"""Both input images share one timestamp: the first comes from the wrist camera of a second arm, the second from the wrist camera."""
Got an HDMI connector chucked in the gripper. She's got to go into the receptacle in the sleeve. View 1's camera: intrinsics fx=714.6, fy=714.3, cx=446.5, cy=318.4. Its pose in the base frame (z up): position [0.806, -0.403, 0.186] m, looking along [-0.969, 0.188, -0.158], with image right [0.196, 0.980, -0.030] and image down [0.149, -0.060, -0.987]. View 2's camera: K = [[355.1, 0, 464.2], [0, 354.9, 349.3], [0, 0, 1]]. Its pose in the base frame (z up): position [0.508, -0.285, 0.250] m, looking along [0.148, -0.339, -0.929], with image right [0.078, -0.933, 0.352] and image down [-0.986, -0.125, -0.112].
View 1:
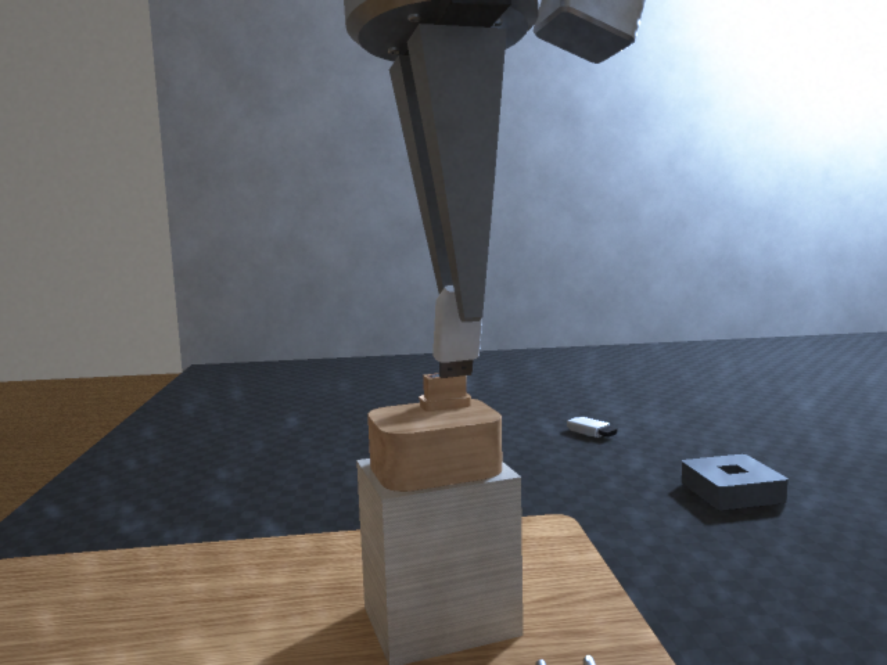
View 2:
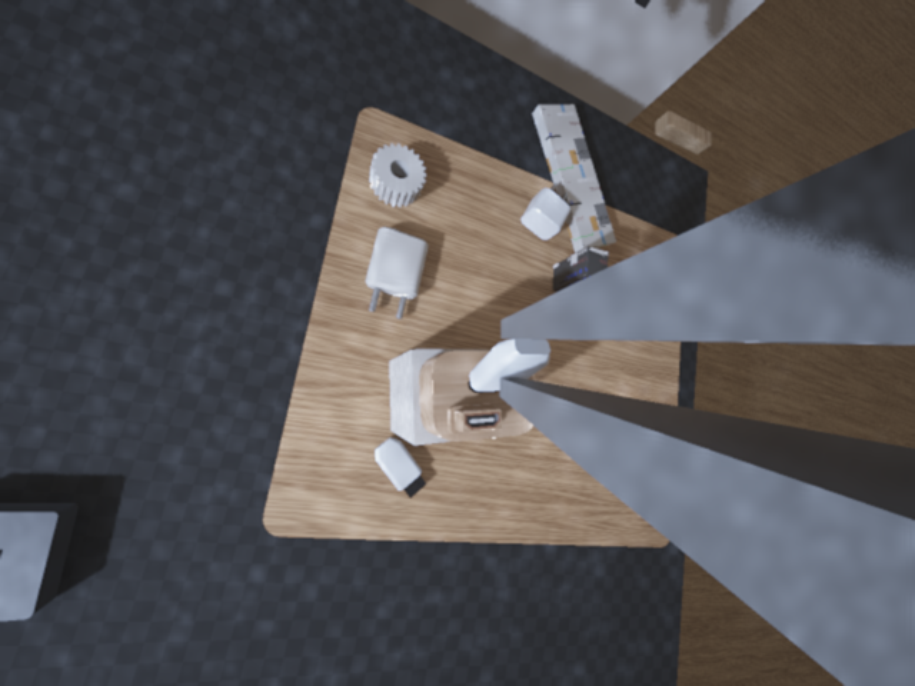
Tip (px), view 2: (483, 387)
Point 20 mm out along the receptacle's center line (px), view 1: (443, 330)
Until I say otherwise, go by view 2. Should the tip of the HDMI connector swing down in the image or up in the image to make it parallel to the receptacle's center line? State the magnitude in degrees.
Up, 18°
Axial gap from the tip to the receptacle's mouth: 3.2 mm
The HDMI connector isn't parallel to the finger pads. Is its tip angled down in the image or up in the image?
Down
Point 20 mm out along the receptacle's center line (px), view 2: (504, 424)
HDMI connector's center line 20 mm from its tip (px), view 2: (504, 369)
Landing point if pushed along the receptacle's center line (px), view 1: (455, 381)
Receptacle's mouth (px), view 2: (482, 420)
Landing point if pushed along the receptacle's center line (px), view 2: (480, 387)
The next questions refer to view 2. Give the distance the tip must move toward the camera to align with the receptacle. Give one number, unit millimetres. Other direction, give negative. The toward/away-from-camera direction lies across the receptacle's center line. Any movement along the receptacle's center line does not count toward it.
-1.8
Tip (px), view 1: (454, 374)
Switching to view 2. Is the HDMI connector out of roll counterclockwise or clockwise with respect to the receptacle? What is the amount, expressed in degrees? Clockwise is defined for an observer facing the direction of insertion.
Clockwise, 1°
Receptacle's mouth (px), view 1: (444, 374)
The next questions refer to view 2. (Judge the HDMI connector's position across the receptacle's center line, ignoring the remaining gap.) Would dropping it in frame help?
Yes
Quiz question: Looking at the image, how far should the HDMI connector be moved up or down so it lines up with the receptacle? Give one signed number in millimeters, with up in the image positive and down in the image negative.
-13.7 mm
